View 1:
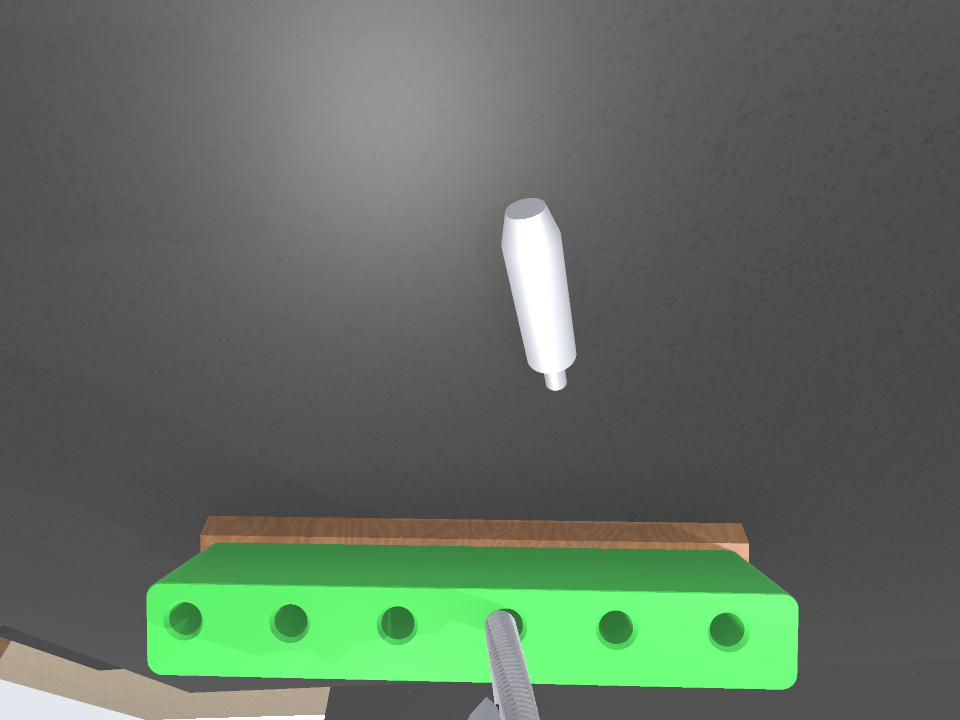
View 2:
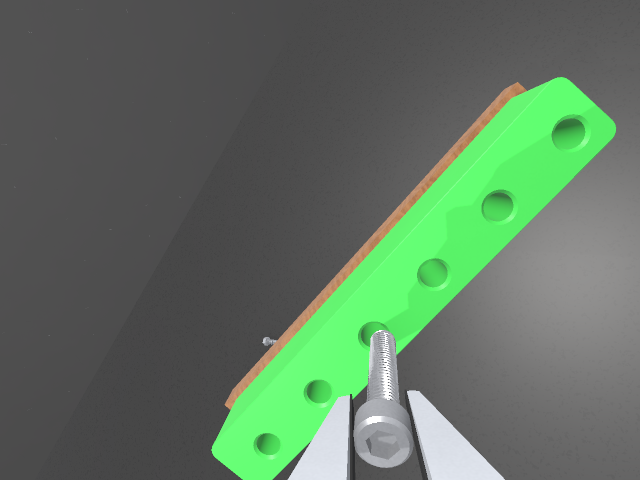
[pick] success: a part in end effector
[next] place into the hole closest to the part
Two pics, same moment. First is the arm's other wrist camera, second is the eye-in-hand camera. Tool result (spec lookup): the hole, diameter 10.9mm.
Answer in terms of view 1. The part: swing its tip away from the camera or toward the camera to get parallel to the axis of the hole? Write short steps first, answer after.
Tip at (500,625)
30 mm back along its center line: (513,692)
If it were straight, that would be at (502,689)
The difference has a component of 4.0 px away from the camera
At about 3.93 px/mm, that's 4.0 / 3.93 = 1.0 mm
Its rear end leans asin(1.0 / 30) = 2° that way, so its tip points toward the camera
Final answer: away
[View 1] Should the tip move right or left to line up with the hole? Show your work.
Tip at (500,625), hole at (506,627)
Gap along the axis ≈ 3.5 mm
Pushed straight in, it lands at (499,619)
Its miss has a component of 6.2 px left
Scale that way ≈ 3.15 px/mm
Offset = 6.2 / 3.15 = 2.0 mm
Final answer: right
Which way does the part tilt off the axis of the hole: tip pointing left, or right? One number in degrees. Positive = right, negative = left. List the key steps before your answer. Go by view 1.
Tip at (500,625)
30 mm back along its center line: (513,692)
If it were straight, that would be at (502,689)
The difference has a component of 9.9 px right
At about 3.99 px/mm, that's 9.9 / 3.99 = 2.5 mm
Its rear end leans asin(2.5 / 30) = 5° that way, so its tip points left
Final answer: -5
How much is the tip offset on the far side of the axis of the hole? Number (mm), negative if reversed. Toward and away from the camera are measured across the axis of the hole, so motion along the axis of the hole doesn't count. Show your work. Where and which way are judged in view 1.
View 1: tip at (500,625), hole at (506,627)
View 2: tip at (383,340), hole at (374,336)
Let g be the gap along the axis, d the offset away from view 1's camera, and s the offset to the right in view 1
s ≈ -2.0 mm
In view 1 it looks -0.6 mm out along the axis: 0.48 g + 0.88 d + 0.01 s = -0.6
In view 2 it looks 1.9 mm out along the axis: 0.41 g - 0.65 d + 0.64 s = 1.9
Solving: g = 3.6 mm, d = -2.6 mm
Final answer: -2.6
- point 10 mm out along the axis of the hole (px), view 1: (507,645)
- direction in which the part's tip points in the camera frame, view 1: [-0.05, -0.05, 1.00]
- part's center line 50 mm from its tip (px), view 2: (382,426)
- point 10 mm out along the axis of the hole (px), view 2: (375,347)
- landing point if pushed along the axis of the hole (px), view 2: (382,337)
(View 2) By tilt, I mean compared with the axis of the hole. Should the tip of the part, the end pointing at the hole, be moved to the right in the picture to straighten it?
No
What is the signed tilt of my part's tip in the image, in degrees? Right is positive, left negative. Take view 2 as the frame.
5°
